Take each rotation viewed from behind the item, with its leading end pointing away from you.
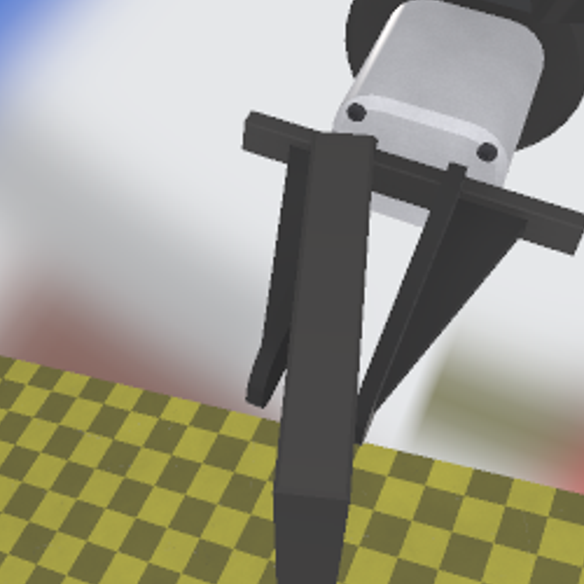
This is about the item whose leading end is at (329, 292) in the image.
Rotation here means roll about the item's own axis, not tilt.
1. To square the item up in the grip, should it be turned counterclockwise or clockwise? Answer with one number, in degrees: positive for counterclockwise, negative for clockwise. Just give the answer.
15

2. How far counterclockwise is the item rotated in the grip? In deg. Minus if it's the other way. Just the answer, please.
-15
